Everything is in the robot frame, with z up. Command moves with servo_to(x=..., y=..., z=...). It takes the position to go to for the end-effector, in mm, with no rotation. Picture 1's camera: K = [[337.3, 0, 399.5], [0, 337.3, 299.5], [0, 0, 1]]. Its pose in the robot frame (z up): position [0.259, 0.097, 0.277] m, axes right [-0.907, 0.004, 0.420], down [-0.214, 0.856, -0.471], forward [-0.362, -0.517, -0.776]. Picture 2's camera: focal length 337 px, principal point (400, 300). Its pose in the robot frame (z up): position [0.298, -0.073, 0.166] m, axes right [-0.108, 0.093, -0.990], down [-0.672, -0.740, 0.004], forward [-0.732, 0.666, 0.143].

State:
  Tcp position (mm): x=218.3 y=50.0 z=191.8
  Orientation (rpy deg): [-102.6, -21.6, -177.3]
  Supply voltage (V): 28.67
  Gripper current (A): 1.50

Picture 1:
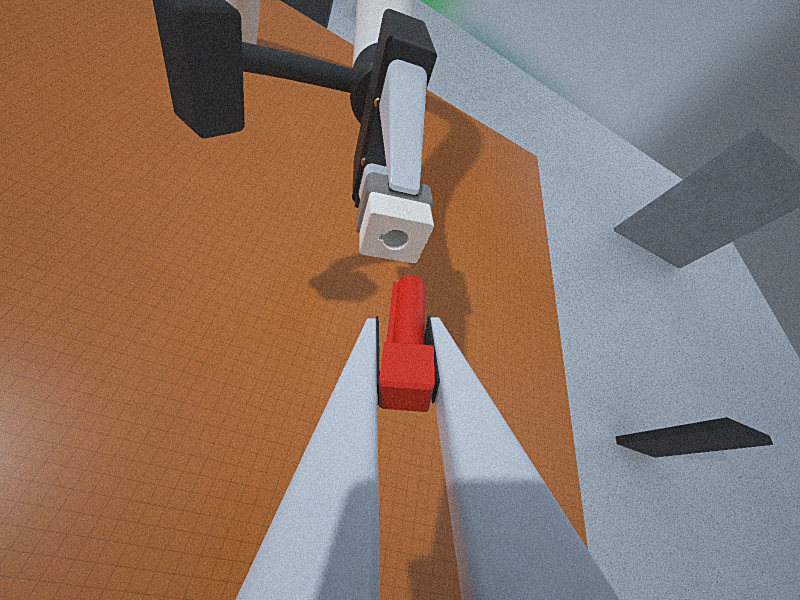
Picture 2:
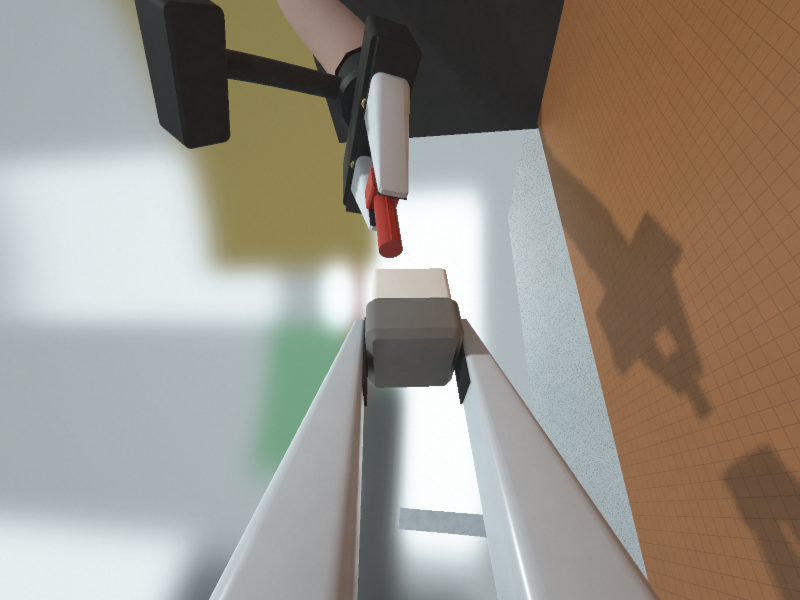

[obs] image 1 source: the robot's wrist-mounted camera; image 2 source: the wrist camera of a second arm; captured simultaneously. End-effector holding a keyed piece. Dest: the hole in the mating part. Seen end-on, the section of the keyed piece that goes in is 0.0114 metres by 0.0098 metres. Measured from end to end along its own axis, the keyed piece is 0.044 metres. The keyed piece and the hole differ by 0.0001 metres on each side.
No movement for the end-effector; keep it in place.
servo_to(x=218.3, y=50.0, z=191.8)
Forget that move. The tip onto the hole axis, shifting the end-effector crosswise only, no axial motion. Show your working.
Now at x=218.3 y=50.0 z=191.8
Move by x=2.1 y=0.7 z=-5.3
x: 218.3 + 2.1 = 220.4
y: 50.0 + 0.7 = 50.7
z: 191.8 - 5.3 = 186.5
Answer: servo_to(x=220.4, y=50.7, z=186.5)
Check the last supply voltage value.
28.67 V
